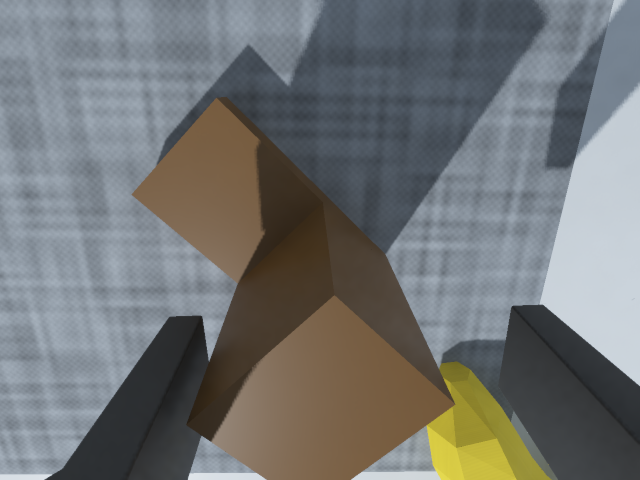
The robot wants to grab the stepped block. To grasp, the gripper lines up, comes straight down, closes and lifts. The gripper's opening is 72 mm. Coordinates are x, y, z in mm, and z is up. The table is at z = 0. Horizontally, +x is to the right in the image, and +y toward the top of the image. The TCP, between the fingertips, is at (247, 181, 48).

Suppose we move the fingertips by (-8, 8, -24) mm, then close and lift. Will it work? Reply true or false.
true

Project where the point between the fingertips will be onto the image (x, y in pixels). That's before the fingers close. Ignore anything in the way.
(322, 280)

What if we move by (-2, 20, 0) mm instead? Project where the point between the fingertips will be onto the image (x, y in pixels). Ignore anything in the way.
(351, 278)

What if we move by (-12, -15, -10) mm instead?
(307, 375)
